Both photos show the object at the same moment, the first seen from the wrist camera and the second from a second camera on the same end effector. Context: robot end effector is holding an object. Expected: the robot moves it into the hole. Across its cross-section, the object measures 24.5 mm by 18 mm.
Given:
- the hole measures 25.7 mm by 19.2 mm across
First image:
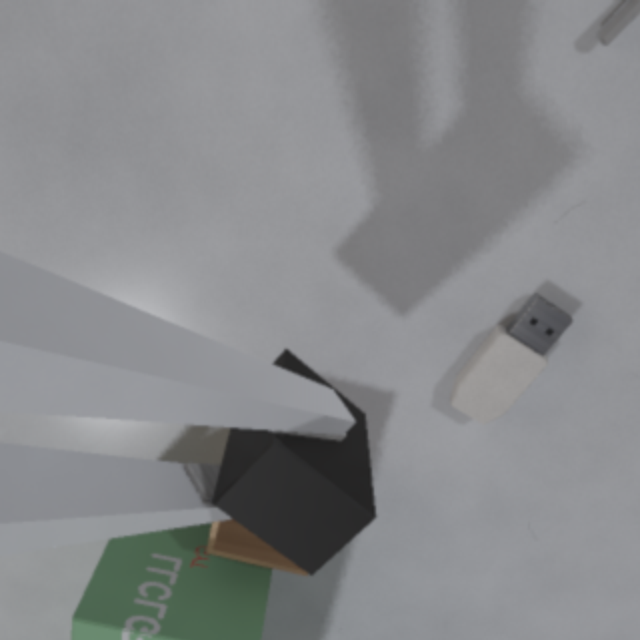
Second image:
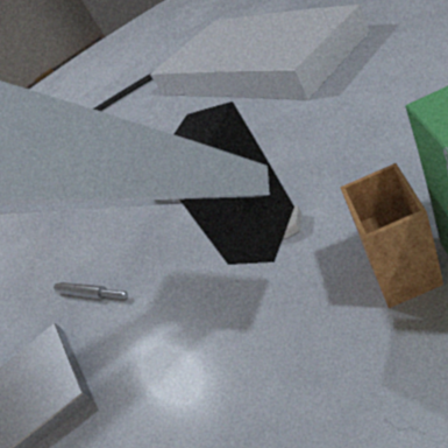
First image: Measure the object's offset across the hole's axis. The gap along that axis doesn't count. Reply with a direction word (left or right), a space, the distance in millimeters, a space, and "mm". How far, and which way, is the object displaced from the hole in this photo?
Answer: right 3.5 mm
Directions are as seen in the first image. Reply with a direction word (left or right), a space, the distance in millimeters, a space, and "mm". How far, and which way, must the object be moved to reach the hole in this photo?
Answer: left 3.5 mm
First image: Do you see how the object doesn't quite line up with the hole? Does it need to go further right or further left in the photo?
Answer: It needs to go further left.
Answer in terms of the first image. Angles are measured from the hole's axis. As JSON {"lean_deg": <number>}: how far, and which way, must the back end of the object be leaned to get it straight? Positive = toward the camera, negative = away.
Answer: {"lean_deg": -3}
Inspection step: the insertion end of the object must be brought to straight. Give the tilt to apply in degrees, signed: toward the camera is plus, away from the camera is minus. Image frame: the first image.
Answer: 3°
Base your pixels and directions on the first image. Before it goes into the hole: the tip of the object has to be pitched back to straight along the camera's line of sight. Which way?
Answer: Toward the lens
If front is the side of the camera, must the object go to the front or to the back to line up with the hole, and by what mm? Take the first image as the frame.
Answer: To the back, 41.6 mm.
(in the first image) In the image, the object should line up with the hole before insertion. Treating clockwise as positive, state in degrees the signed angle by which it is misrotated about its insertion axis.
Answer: +27°
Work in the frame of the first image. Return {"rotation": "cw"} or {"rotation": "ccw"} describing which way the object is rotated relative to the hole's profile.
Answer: {"rotation": "cw"}
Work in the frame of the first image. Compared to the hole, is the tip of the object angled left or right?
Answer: Left.
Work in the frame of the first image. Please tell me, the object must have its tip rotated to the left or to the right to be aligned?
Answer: To the right.
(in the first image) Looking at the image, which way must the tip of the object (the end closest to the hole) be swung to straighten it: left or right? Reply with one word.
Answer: right
